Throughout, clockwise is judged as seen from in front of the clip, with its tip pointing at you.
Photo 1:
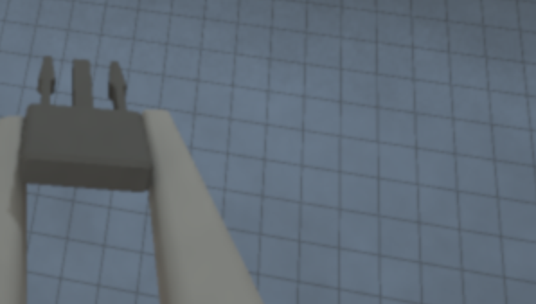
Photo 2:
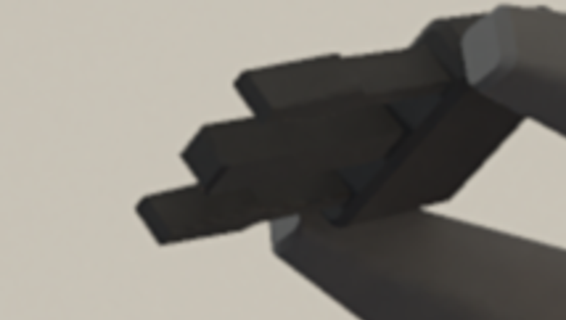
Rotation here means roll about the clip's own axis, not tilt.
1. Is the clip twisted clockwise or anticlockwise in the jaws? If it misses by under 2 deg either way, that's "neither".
anticlockwise

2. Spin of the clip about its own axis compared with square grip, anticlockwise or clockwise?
anticlockwise
